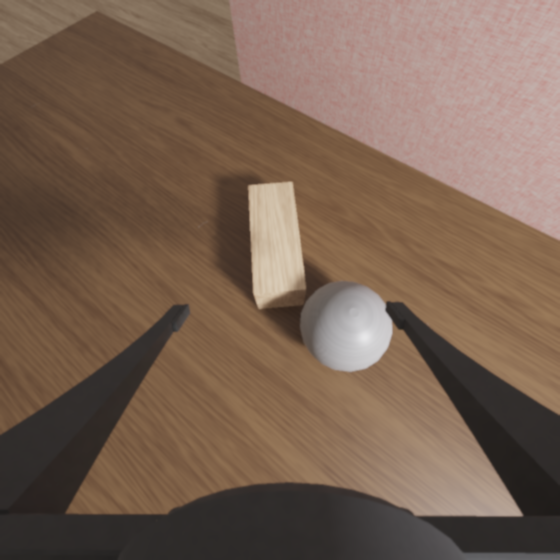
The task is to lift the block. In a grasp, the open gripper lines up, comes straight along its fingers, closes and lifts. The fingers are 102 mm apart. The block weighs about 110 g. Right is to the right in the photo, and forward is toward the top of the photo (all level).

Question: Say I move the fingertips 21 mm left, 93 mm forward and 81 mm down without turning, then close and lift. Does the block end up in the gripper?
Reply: Yes.

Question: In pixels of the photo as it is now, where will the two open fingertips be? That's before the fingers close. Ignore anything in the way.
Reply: (208, 238) and (318, 236)

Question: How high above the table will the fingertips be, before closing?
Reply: 28 mm
